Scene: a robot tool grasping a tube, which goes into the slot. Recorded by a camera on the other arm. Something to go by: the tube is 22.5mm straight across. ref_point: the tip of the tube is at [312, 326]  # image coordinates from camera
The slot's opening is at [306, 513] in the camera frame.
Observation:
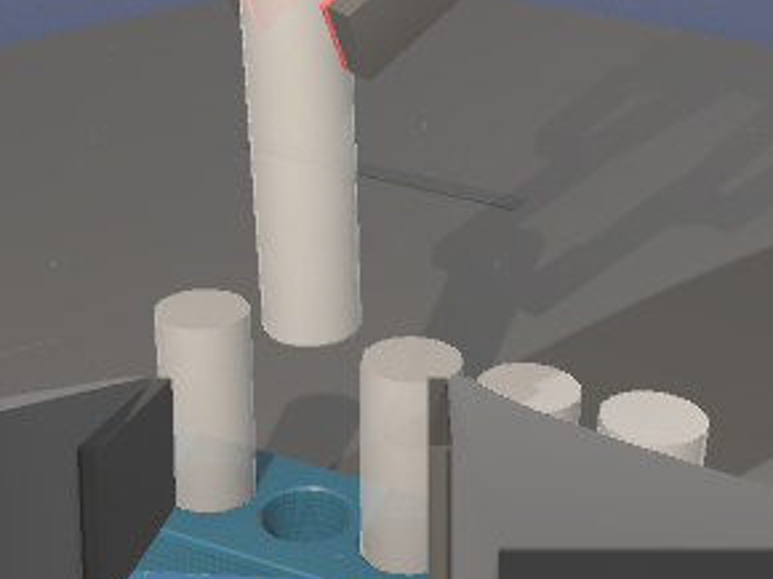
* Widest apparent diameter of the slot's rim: 94 px
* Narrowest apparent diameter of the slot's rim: 52 px
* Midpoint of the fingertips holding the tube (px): [289, 18]
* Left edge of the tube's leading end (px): [268, 328]
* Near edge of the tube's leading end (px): [312, 347]
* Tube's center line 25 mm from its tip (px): [307, 226]
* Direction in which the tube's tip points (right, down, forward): [0.01, 0.89, 0.46]
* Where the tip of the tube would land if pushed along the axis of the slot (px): [314, 510]
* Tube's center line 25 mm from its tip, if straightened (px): [311, 225]
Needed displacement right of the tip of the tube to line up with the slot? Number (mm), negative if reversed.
-2
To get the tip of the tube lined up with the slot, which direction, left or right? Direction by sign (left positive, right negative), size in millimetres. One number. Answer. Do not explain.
2
